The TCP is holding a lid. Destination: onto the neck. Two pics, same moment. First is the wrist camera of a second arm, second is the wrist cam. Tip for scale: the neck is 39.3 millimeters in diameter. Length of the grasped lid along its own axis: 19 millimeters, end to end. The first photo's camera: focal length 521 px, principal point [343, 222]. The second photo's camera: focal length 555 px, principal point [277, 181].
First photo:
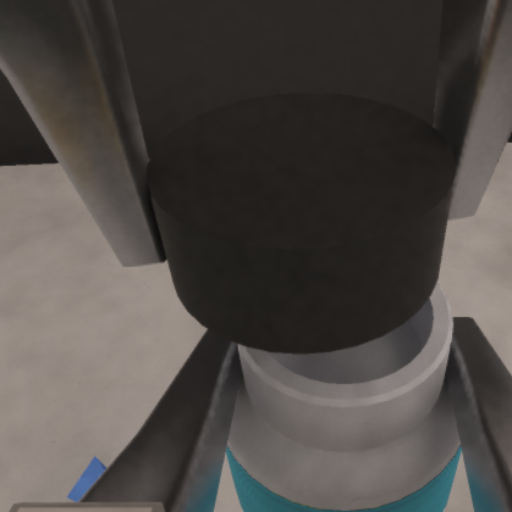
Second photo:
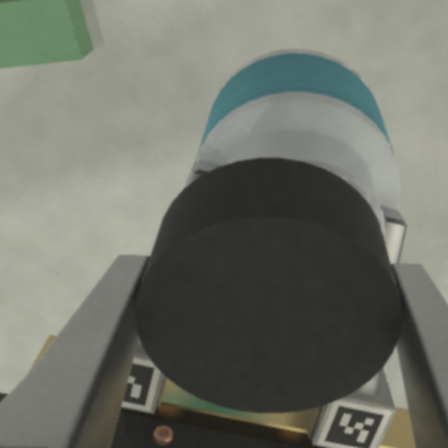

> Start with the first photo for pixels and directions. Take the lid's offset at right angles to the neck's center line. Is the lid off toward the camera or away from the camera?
away from the camera
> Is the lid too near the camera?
No
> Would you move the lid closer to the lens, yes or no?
Yes
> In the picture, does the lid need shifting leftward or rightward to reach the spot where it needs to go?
It needs shifting rightward.
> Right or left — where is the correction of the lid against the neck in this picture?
Right
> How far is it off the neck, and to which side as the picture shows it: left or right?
6.1 mm to the left
